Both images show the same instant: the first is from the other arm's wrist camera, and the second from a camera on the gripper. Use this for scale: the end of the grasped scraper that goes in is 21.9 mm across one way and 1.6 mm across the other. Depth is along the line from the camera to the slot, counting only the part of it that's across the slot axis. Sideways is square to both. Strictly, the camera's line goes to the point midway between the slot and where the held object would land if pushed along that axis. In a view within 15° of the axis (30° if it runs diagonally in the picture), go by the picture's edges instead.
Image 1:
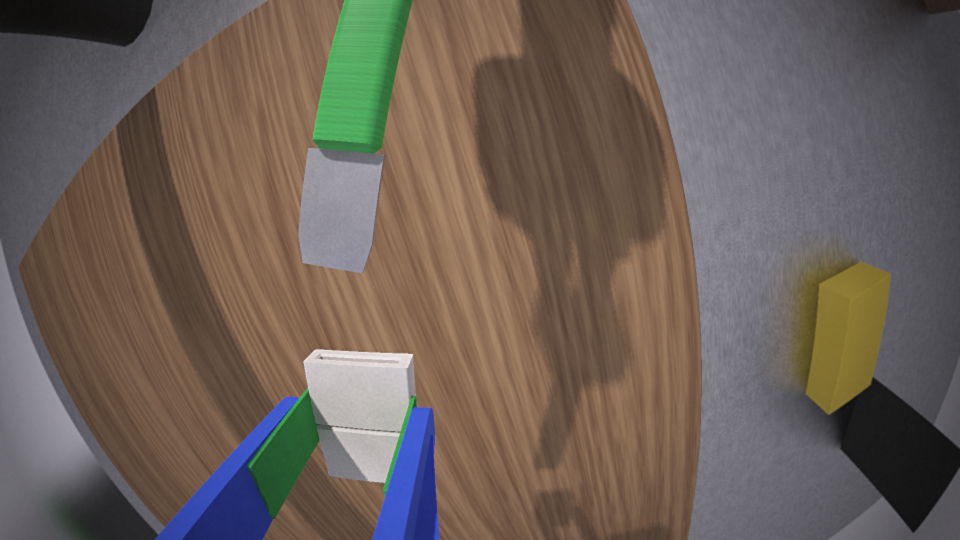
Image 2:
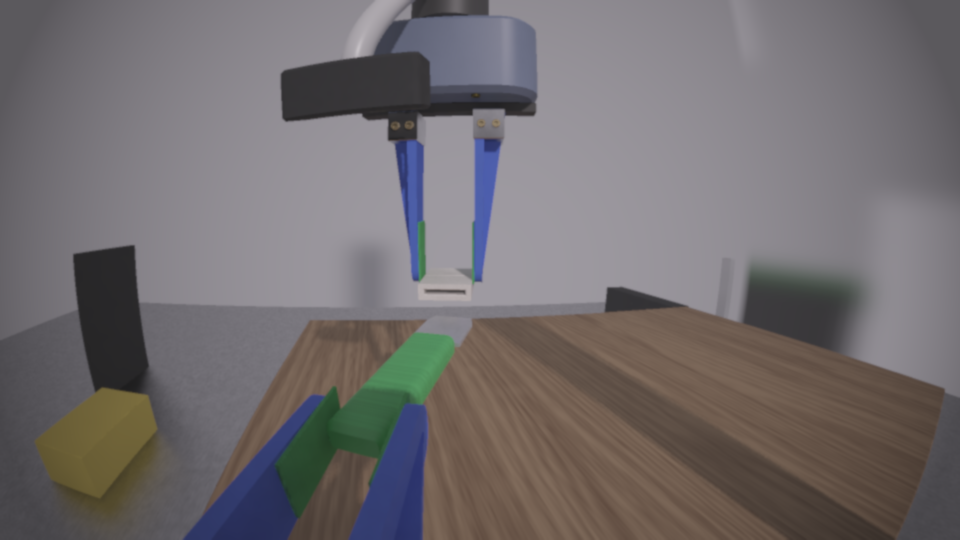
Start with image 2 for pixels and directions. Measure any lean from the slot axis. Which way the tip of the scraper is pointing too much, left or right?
It points too much to the right.

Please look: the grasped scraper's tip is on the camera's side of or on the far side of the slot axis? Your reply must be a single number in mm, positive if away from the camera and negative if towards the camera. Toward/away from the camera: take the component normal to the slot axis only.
+3.0
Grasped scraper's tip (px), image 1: [332, 267]
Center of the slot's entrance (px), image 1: [357, 358]
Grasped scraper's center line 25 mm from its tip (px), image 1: [342, 175]
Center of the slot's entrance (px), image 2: [444, 292]
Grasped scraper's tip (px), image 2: [453, 317]
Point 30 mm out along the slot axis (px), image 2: [436, 310]
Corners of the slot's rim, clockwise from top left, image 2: [423, 289], [465, 290], [465, 295], [423, 294]
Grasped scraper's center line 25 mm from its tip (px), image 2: [438, 336]
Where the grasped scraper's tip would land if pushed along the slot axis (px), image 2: [457, 302]
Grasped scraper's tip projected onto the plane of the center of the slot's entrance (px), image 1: [340, 349]

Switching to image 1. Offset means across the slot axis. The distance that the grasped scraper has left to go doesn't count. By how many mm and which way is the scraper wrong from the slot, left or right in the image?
4.6 mm left
